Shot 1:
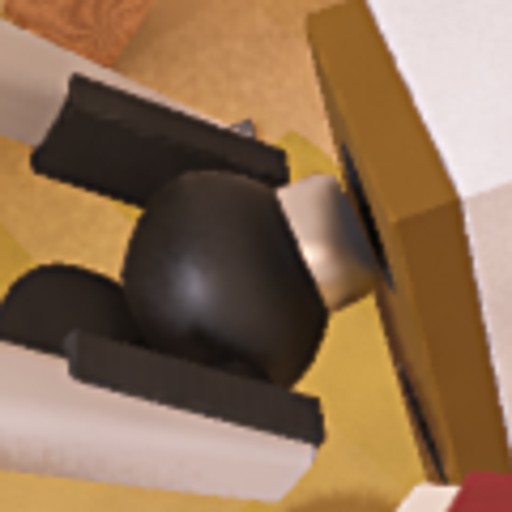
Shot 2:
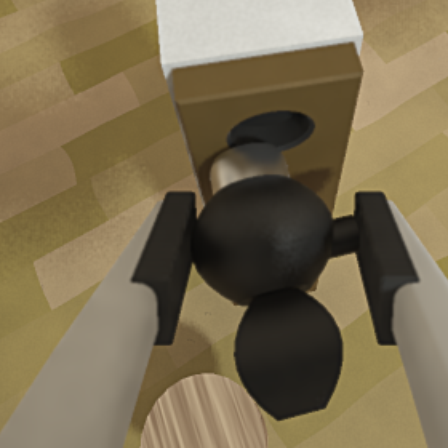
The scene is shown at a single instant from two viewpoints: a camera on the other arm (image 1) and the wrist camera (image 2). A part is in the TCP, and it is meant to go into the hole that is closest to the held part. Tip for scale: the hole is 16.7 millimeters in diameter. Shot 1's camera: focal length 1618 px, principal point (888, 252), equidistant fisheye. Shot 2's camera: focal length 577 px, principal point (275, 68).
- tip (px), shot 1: (357, 227)
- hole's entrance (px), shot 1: (367, 218)
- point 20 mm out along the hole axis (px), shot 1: (205, 277)
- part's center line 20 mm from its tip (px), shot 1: (208, 297)
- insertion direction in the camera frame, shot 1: [0.87, -0.34, 0.37]
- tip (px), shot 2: (245, 157)
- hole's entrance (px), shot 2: (271, 134)
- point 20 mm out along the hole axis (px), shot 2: (289, 228)
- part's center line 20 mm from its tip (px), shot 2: (265, 250)
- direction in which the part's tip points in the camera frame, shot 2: [-0.22, -0.84, 0.49]
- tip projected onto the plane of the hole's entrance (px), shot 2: (245, 154)
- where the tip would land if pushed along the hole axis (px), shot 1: (363, 225)
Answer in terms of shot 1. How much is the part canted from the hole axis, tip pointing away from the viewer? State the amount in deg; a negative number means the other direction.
-1
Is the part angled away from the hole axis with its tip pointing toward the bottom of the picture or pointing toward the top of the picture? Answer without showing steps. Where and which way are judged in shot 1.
up
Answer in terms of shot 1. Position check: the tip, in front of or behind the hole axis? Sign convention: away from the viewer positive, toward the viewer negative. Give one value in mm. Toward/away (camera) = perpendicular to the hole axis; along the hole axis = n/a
+9
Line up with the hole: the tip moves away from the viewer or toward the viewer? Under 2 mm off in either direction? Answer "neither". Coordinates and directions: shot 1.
toward
